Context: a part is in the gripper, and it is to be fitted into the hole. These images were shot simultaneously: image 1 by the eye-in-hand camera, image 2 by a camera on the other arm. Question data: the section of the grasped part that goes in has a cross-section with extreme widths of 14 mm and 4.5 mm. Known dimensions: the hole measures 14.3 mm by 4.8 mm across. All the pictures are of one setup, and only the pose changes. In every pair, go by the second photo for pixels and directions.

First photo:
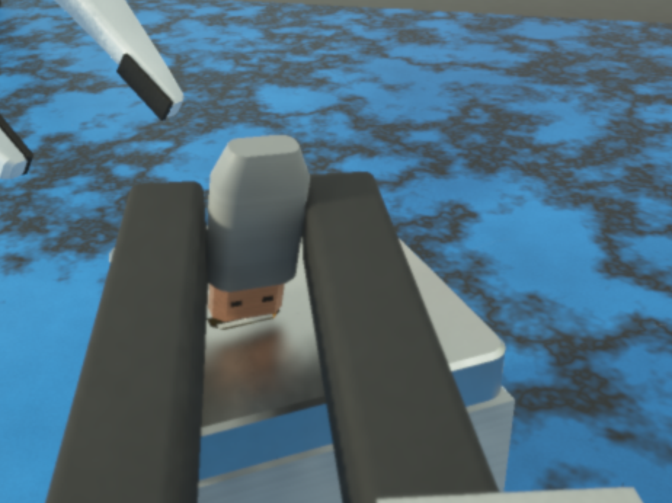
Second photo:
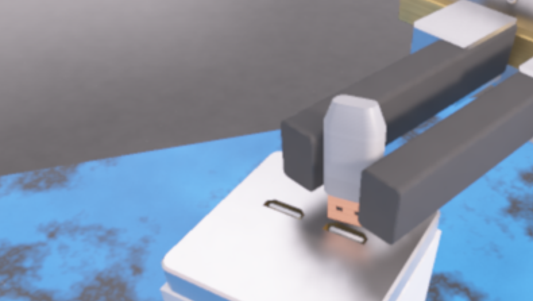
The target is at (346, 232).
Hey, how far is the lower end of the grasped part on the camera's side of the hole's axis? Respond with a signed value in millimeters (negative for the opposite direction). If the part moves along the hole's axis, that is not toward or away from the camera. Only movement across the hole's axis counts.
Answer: -2.1
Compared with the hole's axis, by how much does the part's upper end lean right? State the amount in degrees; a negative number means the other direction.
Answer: -1
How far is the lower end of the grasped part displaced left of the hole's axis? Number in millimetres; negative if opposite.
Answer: -1.3

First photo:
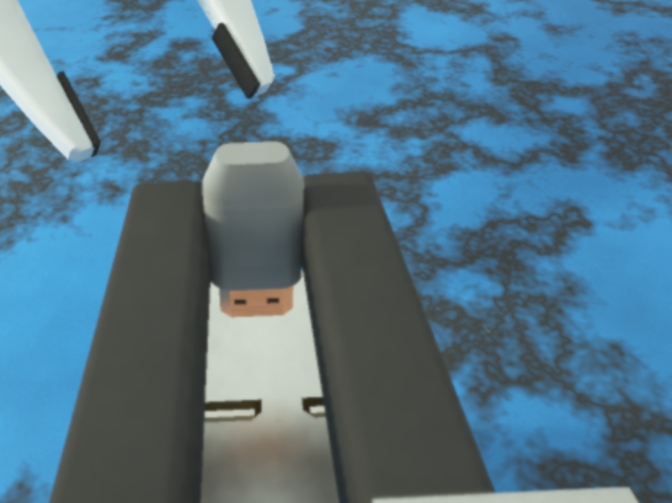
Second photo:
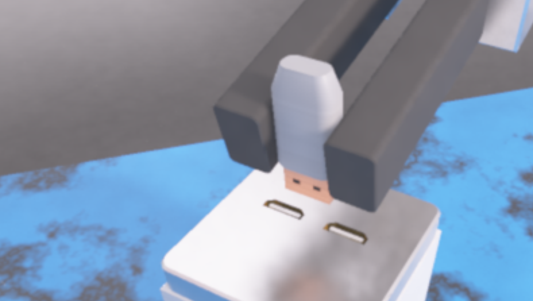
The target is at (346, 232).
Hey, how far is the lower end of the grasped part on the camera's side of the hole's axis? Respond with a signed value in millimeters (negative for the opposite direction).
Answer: 4.8
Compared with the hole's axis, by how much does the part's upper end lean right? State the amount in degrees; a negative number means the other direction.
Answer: -1
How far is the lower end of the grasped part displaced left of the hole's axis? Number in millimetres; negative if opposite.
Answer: 10.5

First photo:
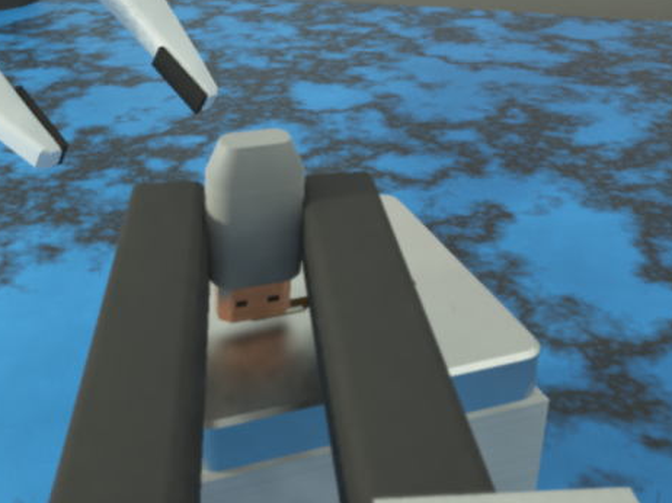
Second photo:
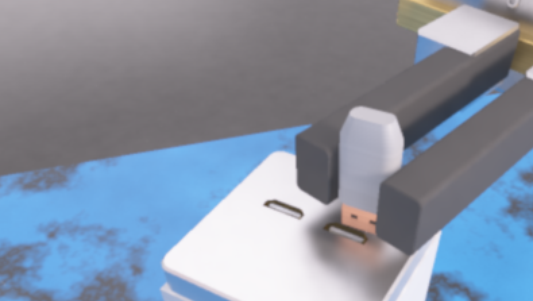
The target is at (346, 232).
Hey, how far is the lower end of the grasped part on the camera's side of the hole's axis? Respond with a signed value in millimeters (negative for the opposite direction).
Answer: -0.6
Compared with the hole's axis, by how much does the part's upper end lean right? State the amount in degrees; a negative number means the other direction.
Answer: -1
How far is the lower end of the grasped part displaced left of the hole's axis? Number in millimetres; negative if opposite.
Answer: -5.8

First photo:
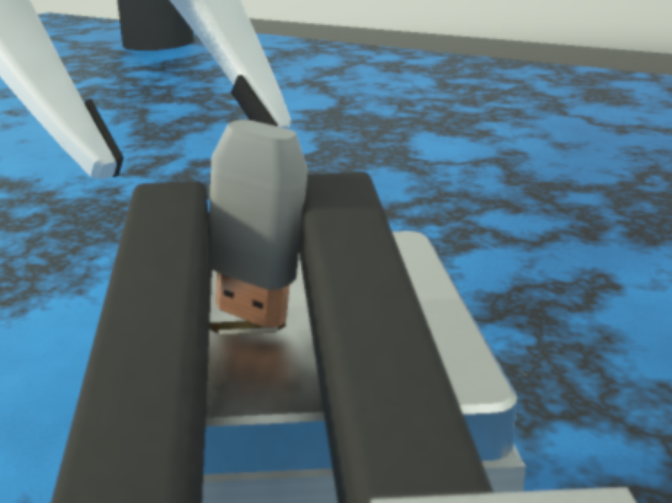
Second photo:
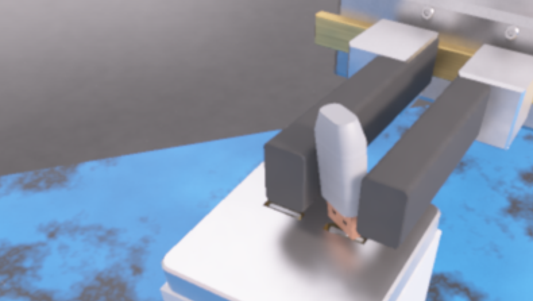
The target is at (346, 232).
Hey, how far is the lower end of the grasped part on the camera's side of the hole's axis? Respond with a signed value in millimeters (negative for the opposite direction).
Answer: 0.0
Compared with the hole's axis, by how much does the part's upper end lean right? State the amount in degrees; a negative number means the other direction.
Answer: -6
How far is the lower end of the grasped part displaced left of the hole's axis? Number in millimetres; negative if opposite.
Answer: 0.1
